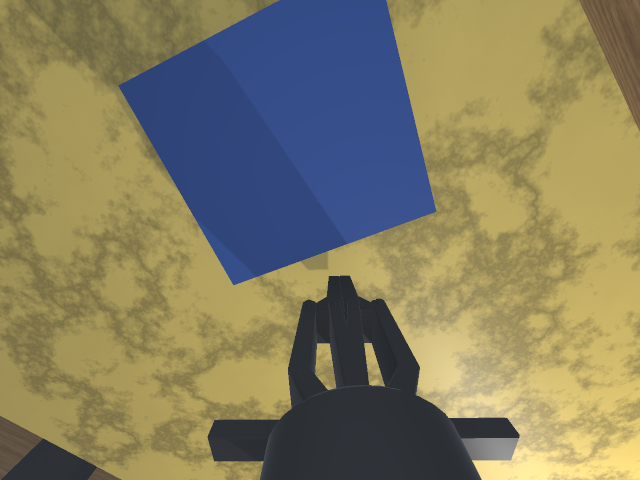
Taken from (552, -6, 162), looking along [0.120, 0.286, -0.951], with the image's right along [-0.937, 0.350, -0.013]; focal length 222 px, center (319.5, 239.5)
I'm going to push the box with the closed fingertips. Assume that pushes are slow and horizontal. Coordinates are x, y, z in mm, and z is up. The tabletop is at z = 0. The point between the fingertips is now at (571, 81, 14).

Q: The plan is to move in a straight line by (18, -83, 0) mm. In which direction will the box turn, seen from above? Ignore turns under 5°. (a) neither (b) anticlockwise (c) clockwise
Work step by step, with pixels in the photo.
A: The push goes from (339, 289) to (273, 193).
In the photo, it goes mostly up.
The center of mass is at (293, 155).
The push's line passes left of the center of mass.
Pushing up, left of the center of mass, turns it clockwise.
Answer: c

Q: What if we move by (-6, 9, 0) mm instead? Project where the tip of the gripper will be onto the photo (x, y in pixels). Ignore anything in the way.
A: (350, 296)

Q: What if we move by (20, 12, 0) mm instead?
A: (320, 310)

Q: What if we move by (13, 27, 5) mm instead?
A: (335, 326)

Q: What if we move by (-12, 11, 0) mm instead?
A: (359, 297)
